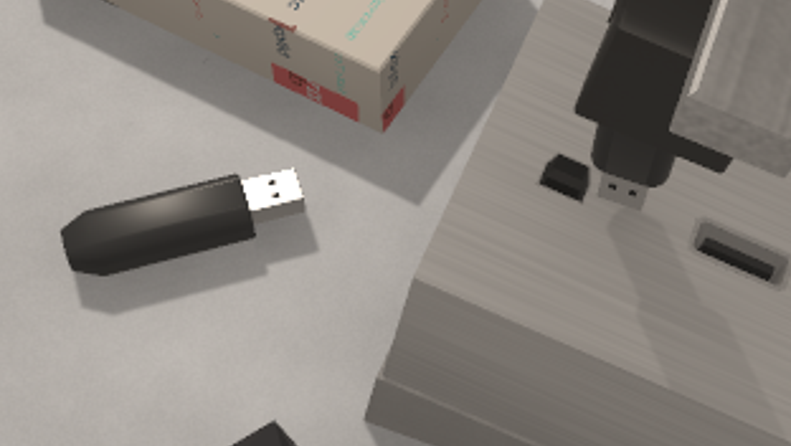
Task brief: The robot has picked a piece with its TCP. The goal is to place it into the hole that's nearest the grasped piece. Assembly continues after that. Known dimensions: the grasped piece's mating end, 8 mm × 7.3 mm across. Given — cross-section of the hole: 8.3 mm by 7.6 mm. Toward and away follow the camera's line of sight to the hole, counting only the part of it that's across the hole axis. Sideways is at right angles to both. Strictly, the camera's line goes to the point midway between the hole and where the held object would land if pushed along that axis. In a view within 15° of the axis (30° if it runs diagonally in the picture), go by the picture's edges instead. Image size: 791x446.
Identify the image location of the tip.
(625, 186)

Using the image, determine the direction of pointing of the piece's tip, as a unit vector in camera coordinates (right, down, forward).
[-0.03, 0.31, 0.95]

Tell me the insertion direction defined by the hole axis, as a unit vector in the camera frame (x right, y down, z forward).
[-0.20, 0.39, 0.90]

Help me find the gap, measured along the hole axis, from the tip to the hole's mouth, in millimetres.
3.9

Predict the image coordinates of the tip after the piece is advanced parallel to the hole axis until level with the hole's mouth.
(618, 198)

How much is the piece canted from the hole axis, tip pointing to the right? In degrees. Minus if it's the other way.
7

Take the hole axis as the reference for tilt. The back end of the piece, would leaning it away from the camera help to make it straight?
Yes

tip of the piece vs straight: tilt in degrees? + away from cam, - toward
+9°
